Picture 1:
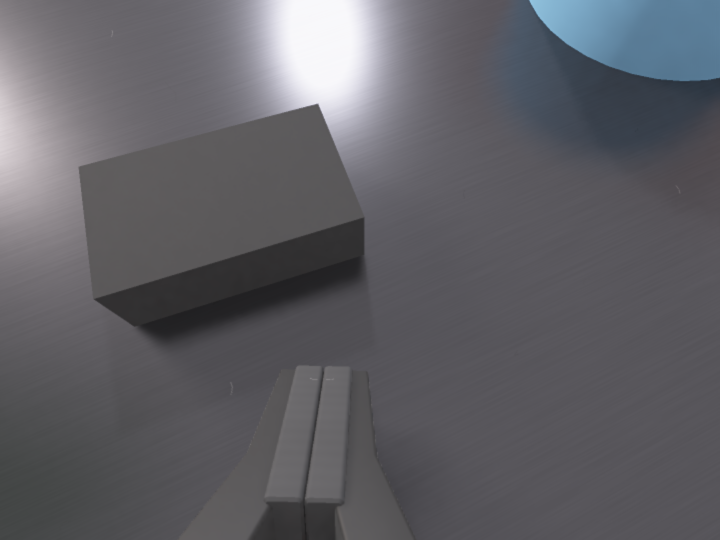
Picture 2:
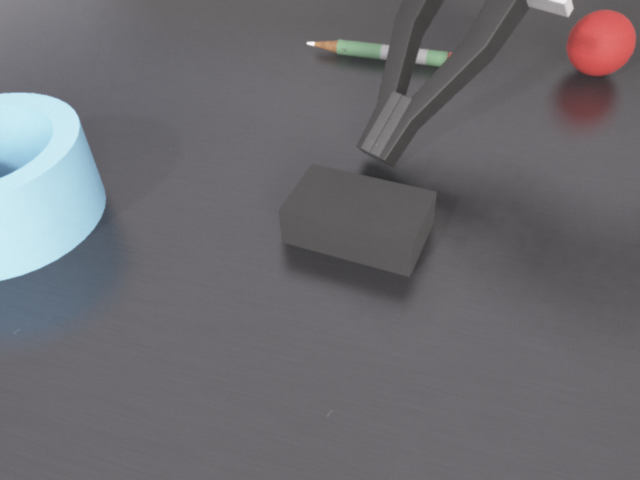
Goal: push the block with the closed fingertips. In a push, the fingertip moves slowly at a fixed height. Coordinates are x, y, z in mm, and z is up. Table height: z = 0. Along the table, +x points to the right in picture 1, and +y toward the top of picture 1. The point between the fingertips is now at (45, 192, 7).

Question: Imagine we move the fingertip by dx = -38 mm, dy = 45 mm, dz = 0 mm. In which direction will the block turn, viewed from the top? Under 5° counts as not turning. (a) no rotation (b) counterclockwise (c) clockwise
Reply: c

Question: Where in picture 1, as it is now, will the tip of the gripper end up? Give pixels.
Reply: (200, 233)

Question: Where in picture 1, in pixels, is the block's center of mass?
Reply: (228, 212)

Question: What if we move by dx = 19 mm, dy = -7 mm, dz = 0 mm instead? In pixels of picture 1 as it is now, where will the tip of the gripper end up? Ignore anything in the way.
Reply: (403, 420)

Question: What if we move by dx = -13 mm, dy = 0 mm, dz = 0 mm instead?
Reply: (271, 392)
